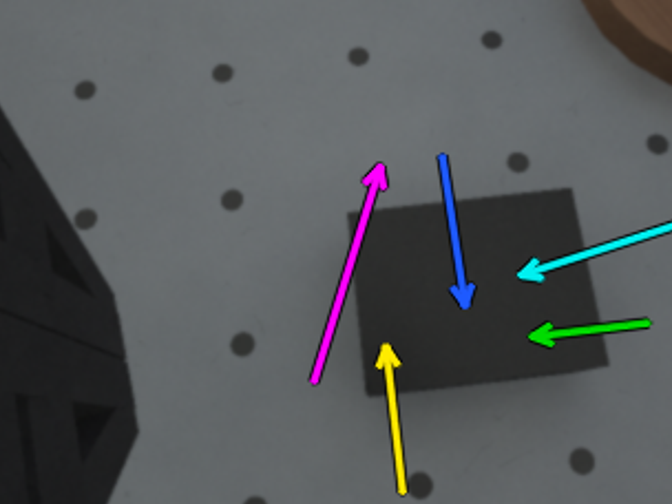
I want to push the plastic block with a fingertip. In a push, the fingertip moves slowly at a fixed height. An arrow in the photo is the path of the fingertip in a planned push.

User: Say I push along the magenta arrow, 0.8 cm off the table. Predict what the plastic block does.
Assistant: It slides, and turns clockwise by about 20° (seen from above).

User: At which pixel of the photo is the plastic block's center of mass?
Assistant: (467, 295)

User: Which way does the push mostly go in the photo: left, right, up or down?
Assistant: up

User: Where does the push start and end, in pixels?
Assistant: From (314, 380) to (380, 167)
